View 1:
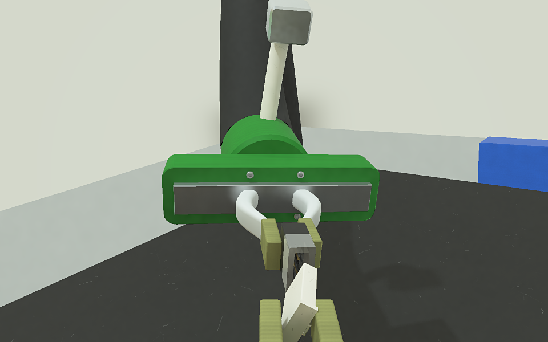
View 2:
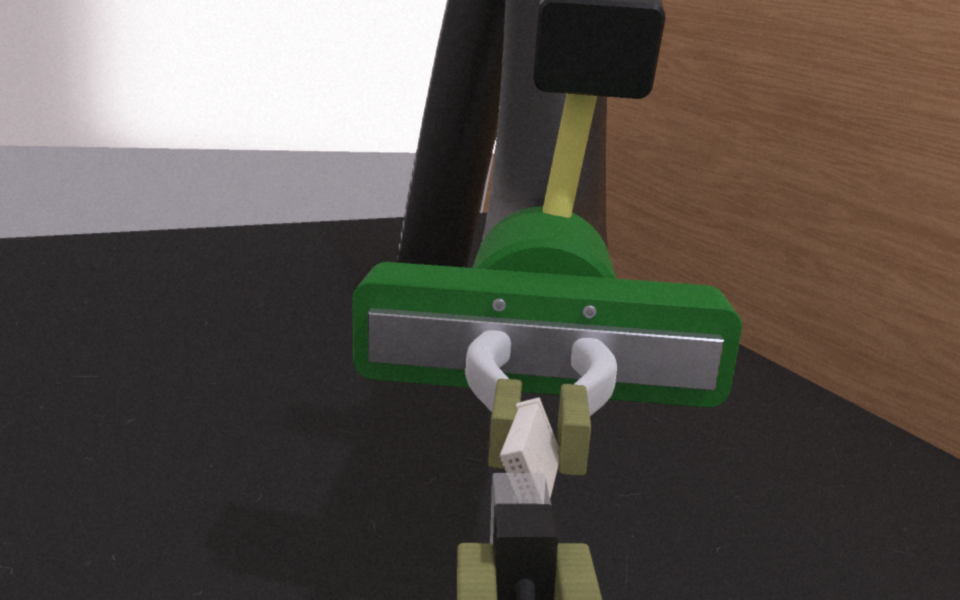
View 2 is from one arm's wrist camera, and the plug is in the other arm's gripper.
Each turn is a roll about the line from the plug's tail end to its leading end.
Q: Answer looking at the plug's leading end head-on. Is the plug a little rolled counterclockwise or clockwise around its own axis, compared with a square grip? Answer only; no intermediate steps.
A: Counterclockwise
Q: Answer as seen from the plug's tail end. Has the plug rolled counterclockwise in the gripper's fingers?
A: No
